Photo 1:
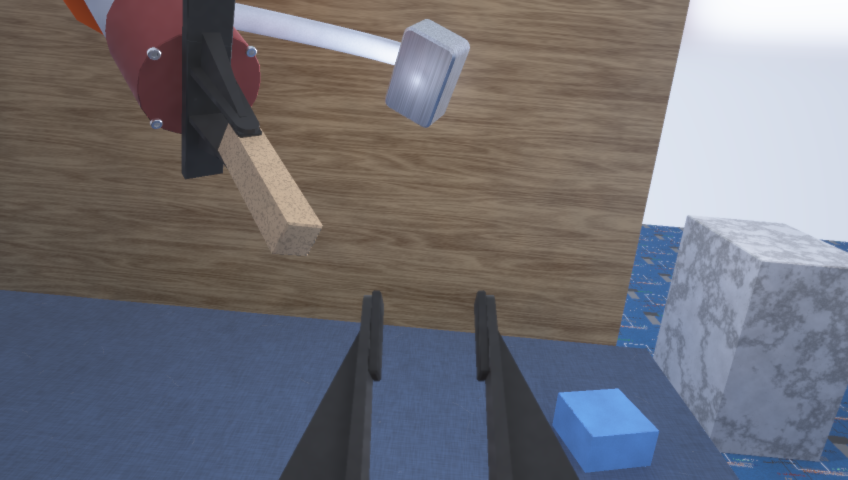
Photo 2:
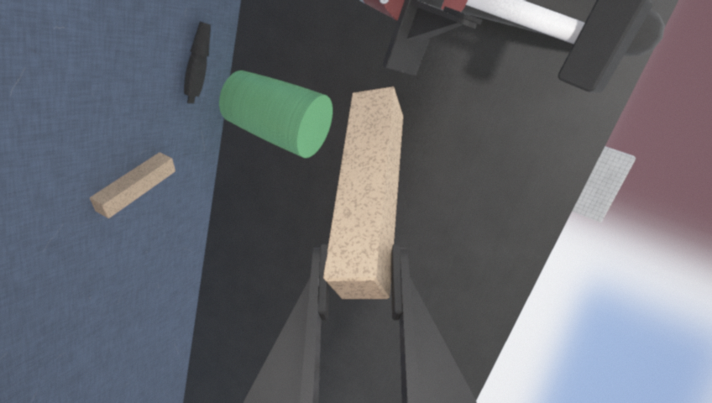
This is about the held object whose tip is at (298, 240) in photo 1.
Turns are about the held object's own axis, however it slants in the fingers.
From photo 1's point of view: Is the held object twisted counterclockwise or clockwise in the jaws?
Clockwise
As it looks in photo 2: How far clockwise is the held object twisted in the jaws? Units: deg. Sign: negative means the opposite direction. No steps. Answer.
-17
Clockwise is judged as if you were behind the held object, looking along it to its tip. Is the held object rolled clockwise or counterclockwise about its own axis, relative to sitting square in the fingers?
Counterclockwise
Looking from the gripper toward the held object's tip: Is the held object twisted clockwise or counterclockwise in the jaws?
Counterclockwise
